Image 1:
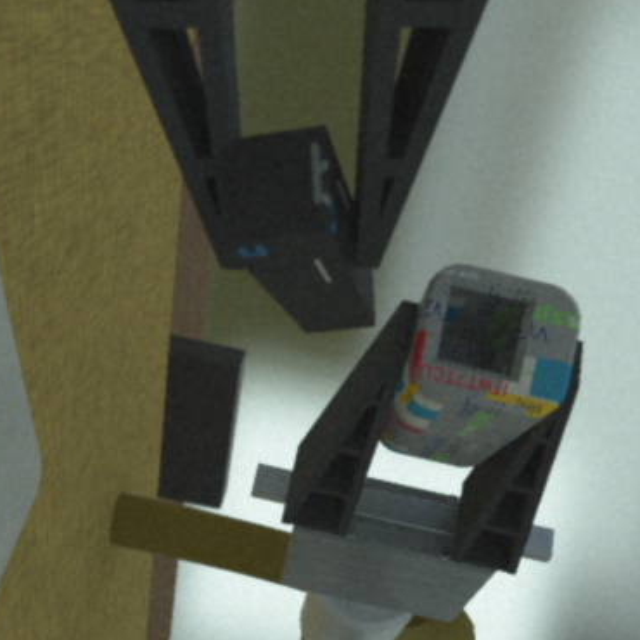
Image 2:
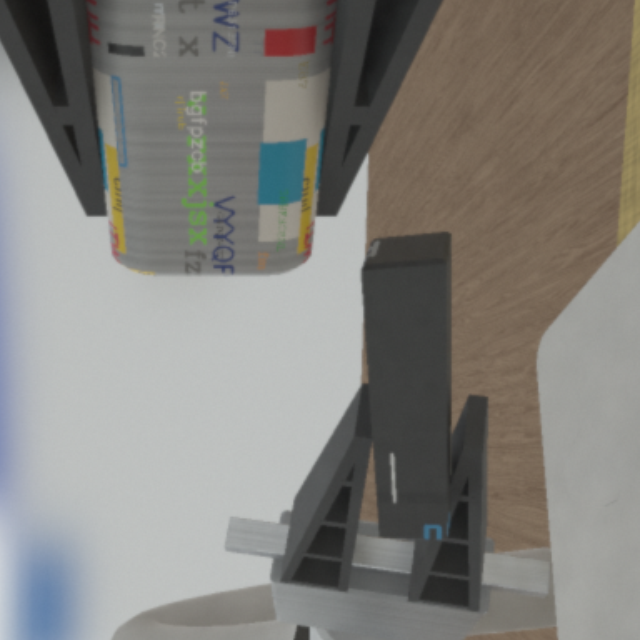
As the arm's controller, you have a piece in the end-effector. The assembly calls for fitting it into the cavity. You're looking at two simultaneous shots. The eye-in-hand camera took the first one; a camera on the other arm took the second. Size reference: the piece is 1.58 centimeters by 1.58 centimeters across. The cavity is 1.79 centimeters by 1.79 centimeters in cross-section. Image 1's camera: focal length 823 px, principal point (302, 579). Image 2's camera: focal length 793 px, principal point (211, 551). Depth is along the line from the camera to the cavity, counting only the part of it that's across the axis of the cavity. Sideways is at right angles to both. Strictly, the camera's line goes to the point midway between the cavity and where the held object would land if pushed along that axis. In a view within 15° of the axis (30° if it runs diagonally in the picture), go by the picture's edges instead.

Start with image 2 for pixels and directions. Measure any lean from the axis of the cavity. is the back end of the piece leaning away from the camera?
no
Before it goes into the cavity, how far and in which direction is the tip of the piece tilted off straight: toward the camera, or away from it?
9° away from the camera
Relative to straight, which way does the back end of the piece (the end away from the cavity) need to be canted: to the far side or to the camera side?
Far side
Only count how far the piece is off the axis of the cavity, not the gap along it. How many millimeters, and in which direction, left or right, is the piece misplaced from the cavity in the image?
33.8 mm, right
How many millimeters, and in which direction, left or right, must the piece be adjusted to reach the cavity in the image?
33.8 mm, left
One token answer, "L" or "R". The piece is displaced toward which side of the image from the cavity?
R
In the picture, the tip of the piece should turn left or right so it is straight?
right
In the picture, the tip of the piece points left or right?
left
